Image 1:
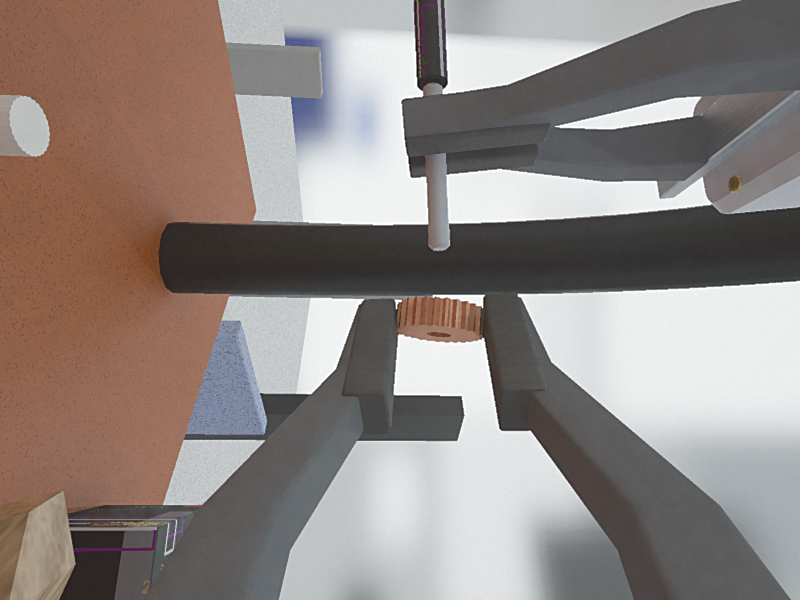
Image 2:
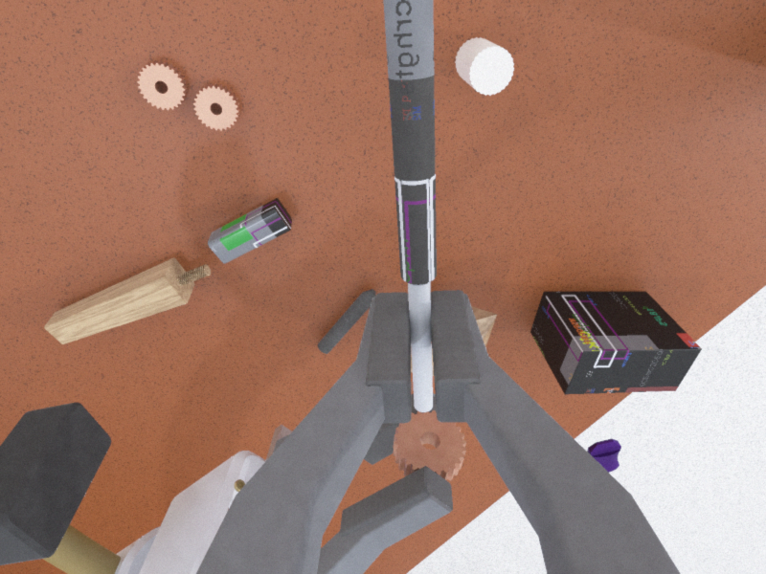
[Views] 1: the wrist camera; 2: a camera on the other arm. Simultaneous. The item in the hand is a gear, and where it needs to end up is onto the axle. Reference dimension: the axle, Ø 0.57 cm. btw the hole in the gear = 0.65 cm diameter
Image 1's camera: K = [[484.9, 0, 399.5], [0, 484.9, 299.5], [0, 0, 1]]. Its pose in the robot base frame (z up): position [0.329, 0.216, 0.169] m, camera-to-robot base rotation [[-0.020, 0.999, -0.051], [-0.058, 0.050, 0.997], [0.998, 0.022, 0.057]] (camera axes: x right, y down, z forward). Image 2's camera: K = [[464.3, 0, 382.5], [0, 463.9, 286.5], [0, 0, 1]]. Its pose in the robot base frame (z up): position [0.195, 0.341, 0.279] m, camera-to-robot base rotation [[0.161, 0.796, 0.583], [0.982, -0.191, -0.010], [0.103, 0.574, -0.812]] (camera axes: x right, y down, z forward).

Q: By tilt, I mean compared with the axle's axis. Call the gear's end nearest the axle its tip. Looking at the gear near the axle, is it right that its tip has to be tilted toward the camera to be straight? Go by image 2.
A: No

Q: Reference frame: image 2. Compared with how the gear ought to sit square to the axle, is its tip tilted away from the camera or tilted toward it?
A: Toward it

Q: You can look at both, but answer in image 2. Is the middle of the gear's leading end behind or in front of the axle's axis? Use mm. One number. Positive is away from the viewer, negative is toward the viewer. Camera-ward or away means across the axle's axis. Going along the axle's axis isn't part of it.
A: 0

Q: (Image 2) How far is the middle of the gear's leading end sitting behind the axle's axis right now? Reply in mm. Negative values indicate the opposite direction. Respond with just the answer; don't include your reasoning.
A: 0

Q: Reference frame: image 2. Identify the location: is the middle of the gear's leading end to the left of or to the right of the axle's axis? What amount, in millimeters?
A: Right, 2 mm

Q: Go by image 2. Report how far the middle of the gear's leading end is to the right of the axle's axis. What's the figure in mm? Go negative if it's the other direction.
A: 2
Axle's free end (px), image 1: [439, 249]
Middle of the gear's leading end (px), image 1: [440, 308]
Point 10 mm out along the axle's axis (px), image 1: [441, 285]
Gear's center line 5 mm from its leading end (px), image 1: [439, 326]
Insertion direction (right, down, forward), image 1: [-0.03, -0.99, 0.14]
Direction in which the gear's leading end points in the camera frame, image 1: [0.10, -0.96, 0.25]
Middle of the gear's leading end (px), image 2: [430, 440]
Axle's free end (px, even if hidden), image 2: [423, 407]
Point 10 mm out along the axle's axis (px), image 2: [424, 429]
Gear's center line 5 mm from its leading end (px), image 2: [428, 448]
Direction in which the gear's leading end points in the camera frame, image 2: [0.05, -0.76, -0.65]
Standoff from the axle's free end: 16 mm
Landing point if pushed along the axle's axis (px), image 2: [429, 406]
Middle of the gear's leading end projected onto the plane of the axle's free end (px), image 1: [438, 250]

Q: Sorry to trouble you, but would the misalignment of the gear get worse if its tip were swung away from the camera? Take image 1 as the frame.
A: Yes

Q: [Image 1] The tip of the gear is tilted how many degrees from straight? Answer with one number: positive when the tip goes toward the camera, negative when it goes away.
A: -7°

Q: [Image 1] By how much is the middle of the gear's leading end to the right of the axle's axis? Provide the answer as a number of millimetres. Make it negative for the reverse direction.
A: 0
